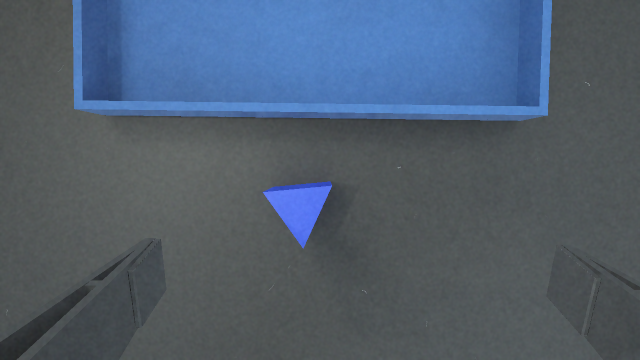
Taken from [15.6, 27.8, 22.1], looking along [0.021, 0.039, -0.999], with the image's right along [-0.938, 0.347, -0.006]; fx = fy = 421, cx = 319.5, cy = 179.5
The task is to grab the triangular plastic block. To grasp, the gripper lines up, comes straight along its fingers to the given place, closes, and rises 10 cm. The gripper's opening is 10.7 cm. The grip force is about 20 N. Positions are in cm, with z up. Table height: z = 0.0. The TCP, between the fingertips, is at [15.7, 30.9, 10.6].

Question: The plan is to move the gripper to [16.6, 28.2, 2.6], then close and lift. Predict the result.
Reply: It's held firmly, and lifts cleanly.

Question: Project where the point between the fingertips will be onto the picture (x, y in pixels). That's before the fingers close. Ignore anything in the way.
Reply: [304, 178]

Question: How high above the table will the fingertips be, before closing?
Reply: 2.6 cm

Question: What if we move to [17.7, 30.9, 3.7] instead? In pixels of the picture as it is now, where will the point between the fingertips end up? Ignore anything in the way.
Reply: [300, 244]

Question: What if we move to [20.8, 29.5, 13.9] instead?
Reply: [103, 332]

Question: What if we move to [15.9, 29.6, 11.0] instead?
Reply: [332, 229]

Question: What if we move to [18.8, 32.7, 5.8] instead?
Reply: [290, 308]
